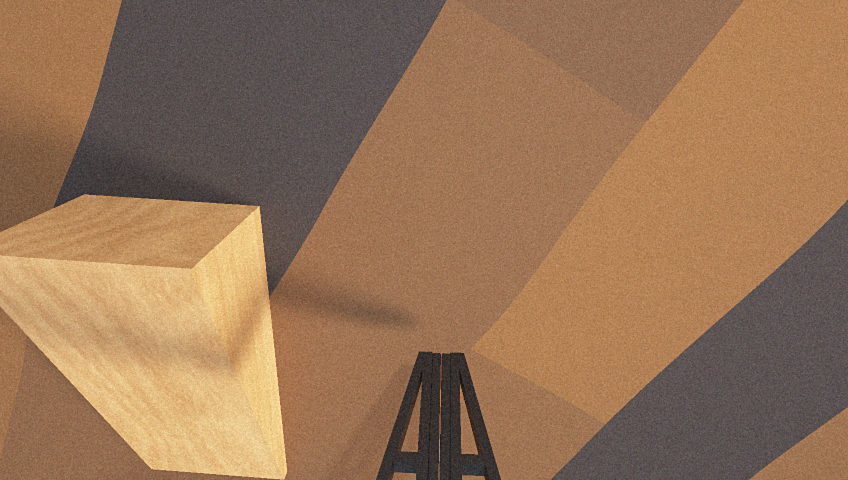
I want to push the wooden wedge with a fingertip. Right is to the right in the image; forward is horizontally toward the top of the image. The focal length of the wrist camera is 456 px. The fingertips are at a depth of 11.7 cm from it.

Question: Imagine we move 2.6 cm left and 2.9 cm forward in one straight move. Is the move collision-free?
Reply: Yes

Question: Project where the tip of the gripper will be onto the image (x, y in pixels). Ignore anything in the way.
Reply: [330, 253]

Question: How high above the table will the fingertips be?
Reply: 0.8 cm
